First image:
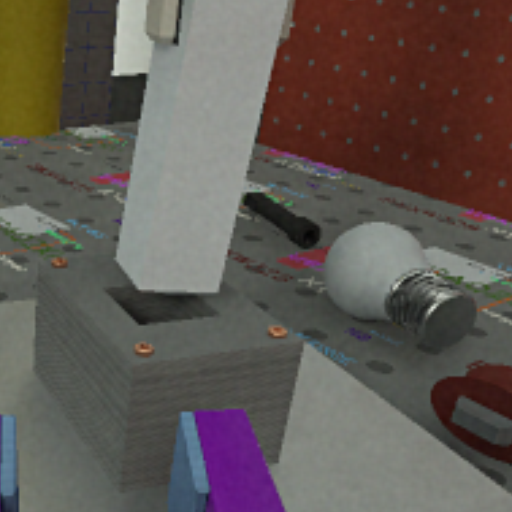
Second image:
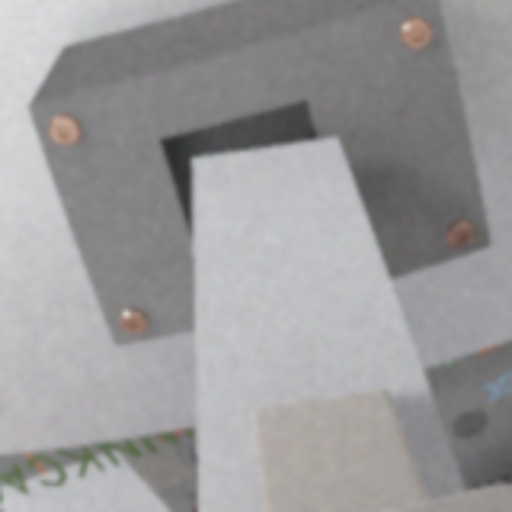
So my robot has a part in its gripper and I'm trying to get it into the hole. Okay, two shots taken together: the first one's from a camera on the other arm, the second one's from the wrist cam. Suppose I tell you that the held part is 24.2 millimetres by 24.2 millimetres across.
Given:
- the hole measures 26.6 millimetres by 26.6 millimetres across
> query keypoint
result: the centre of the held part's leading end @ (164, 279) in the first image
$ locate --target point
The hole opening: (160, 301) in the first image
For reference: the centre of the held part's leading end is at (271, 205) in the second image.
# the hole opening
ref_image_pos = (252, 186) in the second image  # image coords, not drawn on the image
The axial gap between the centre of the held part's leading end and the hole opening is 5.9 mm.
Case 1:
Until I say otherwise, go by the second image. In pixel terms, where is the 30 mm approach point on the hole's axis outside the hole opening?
(262, 269)
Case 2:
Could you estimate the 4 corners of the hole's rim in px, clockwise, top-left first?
(159, 139), (306, 99), (341, 228), (200, 265)
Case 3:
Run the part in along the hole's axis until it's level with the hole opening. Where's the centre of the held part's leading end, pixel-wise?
(269, 191)
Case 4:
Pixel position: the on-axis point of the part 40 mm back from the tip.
(298, 353)
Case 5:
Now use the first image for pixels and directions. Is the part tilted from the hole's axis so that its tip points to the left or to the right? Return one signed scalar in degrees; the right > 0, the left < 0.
-4.4
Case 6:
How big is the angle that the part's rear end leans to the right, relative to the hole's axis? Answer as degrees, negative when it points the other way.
4.4
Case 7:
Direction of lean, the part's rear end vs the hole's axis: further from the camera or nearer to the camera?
Further
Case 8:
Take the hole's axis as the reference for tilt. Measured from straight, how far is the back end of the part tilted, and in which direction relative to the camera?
2.4°, away from the camera
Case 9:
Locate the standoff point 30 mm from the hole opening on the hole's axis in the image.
(172, 204)
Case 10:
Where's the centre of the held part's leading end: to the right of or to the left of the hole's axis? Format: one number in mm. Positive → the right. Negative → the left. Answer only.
0.4
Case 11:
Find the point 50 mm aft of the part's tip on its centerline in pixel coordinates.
(199, 108)
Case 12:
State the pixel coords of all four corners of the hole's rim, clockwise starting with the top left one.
(101, 288), (178, 280), (221, 315), (139, 325)
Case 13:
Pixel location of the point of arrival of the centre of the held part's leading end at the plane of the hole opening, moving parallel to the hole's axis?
(162, 297)
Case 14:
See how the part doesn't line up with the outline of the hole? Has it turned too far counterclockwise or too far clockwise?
clockwise
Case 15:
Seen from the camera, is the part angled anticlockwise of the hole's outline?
No
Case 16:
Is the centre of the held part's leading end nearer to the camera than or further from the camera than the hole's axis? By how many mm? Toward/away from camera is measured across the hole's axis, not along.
Further, 3.3 mm
